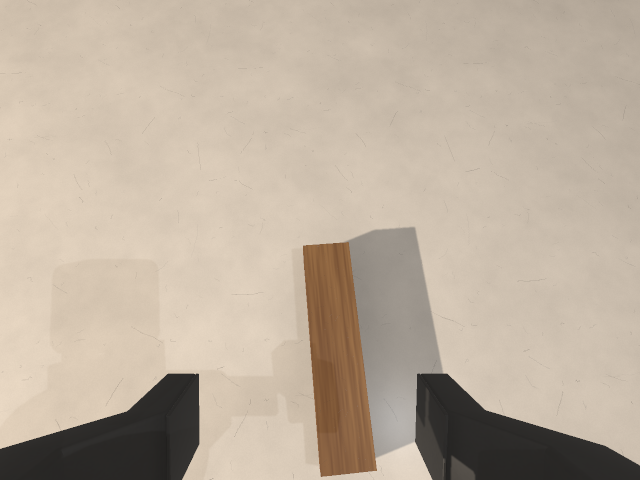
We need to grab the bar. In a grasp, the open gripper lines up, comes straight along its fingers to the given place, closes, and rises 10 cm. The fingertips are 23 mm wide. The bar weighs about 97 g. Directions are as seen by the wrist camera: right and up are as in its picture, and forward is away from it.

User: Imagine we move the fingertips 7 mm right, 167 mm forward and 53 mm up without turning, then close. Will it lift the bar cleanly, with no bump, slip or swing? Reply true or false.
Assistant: true

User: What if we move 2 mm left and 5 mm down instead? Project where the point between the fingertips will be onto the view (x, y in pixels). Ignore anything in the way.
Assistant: (302, 424)

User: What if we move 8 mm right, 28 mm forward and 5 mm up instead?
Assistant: (331, 364)

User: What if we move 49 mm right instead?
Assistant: (460, 408)

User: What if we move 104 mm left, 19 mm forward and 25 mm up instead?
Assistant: (31, 318)
